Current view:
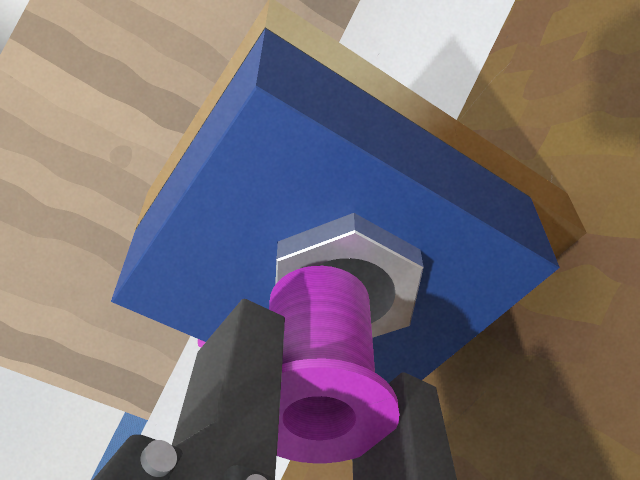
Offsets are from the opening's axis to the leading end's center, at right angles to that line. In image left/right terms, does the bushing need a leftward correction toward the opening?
No

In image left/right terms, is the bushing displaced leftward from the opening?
Yes

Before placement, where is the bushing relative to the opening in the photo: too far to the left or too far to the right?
It's too far to the left.

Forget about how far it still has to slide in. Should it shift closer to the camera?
No
